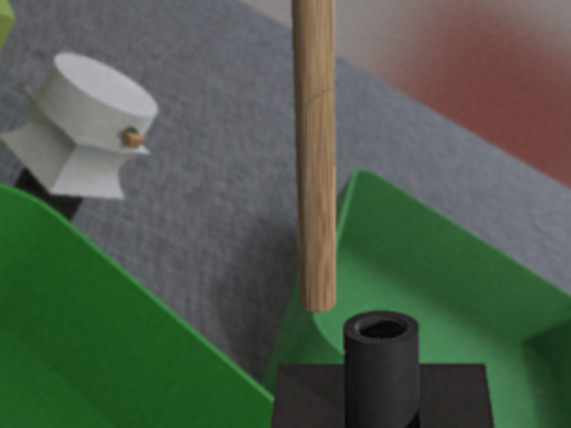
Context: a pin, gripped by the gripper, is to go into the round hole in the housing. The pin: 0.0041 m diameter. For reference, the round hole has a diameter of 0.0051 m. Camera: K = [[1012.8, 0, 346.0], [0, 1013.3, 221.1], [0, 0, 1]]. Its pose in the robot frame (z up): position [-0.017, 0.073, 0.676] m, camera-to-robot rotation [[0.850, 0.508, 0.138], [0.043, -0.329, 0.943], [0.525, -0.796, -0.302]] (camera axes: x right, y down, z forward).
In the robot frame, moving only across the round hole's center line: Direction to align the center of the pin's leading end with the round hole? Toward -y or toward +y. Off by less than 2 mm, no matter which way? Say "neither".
-y

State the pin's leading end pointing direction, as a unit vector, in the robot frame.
[0.50, 0.23, -0.83]

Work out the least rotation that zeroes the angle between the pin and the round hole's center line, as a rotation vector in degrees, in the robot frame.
[-10, -2, -6]

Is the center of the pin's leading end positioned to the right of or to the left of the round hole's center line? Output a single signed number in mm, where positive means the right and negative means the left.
-7.1

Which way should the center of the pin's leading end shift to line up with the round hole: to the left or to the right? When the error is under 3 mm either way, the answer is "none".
right

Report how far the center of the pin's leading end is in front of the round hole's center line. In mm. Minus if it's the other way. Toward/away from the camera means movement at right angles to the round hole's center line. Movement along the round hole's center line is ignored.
-3.7

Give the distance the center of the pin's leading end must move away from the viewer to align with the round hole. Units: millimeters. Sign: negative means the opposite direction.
-3.7

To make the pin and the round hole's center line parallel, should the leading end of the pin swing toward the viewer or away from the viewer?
toward

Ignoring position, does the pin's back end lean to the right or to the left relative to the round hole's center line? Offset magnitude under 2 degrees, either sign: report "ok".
ok

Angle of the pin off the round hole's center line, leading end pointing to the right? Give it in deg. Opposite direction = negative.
-1.1

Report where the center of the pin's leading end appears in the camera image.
(317, 303)

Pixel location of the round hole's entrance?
(381, 326)

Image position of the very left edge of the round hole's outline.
(358, 327)

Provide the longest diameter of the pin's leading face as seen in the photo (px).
36 px

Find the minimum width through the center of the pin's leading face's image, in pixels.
21 px

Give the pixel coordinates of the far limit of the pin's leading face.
(318, 292)

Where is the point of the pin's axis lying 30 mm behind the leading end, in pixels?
(313, 59)

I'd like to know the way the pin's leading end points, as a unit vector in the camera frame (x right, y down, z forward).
[0.00, 0.85, 0.53]

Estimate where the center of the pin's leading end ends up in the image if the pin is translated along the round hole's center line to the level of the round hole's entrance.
(318, 313)
